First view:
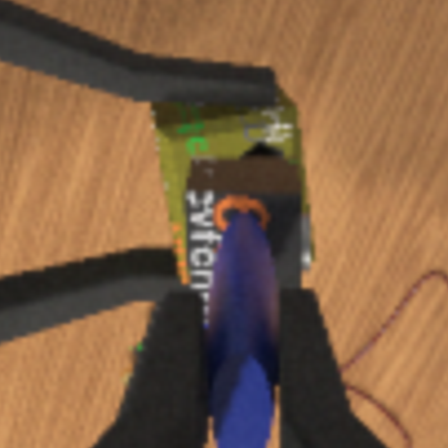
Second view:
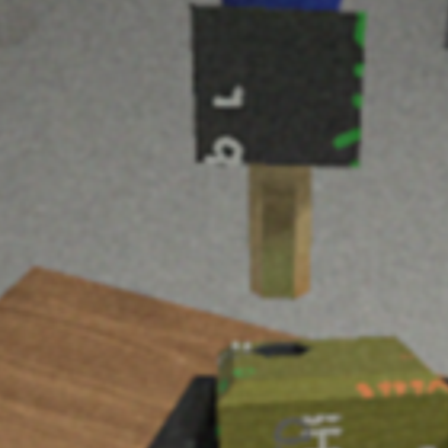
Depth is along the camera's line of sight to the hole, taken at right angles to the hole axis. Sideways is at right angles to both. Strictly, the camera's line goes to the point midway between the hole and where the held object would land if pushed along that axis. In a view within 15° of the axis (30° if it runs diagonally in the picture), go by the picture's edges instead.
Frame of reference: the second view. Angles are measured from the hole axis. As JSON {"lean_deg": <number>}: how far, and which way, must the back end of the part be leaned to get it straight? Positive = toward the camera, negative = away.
{"lean_deg": -7.8}
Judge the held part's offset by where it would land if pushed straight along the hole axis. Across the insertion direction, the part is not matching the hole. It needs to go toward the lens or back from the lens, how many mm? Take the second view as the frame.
Back from the lens, 4 mm.
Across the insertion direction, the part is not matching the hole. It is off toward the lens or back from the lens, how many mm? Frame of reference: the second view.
Toward the lens, 4 mm.
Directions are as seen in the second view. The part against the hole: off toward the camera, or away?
toward the camera
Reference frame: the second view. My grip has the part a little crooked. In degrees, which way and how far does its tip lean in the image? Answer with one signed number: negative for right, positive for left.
2.0°
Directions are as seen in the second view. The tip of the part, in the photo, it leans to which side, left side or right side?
left
